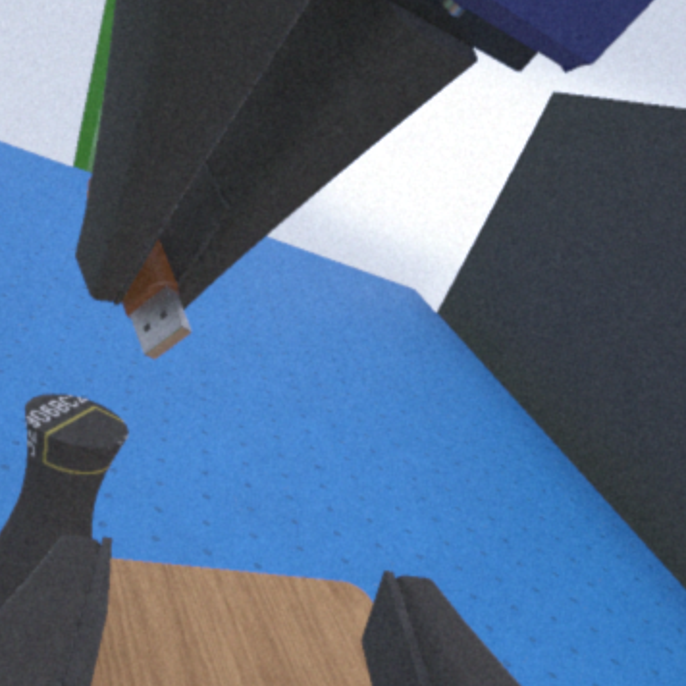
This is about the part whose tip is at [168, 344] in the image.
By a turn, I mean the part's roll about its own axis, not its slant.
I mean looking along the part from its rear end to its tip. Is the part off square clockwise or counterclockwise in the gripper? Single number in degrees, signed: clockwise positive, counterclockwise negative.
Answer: -23
